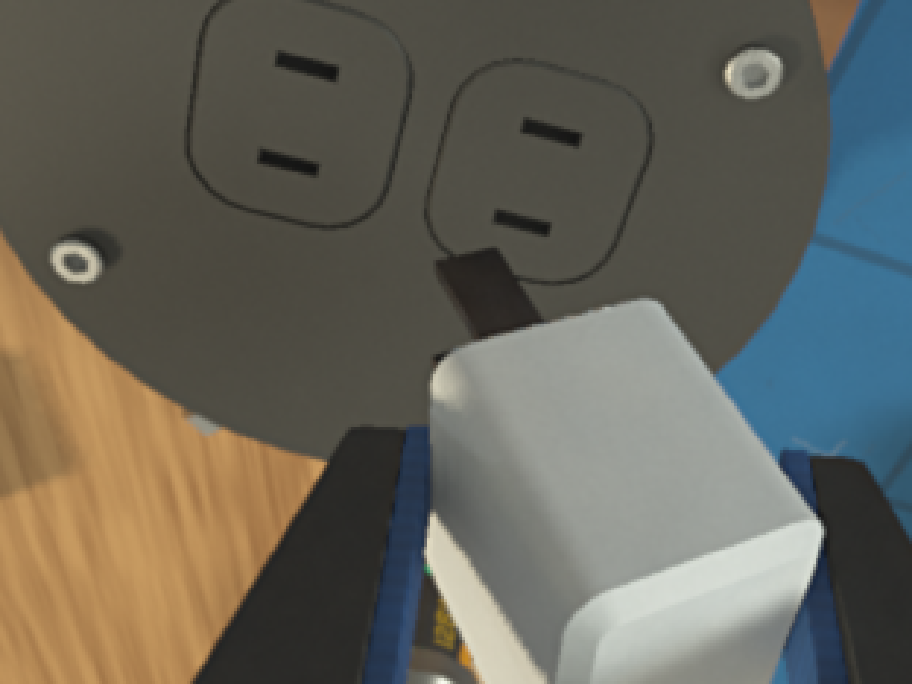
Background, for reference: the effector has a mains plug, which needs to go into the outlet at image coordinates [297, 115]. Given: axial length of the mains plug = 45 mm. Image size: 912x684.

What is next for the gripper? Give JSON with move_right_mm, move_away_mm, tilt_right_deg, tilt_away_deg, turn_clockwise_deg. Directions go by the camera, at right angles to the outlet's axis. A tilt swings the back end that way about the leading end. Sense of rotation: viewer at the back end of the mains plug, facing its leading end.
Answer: {"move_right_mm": -21.1, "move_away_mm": 0.0, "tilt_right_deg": -28, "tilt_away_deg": 0, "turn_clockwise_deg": 12}
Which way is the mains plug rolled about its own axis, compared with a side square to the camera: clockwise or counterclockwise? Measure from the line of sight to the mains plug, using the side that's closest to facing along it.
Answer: Clockwise
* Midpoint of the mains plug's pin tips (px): (461, 305)
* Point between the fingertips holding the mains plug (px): (605, 469)
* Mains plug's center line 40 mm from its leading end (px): (652, 632)
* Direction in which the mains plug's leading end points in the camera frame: [-0.45, -0.65, 0.61]
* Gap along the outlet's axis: 26.2 mm
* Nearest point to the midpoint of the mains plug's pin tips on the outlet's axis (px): (246, 251)
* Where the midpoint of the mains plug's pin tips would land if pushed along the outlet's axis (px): (481, 166)
